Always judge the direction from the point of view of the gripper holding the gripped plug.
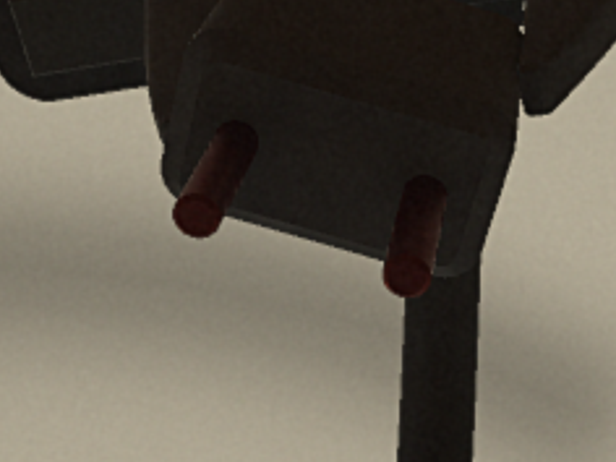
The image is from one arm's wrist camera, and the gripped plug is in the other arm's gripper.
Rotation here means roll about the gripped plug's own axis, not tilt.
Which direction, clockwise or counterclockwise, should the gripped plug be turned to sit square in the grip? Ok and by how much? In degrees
clockwise, 27°
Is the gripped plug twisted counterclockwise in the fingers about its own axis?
yes
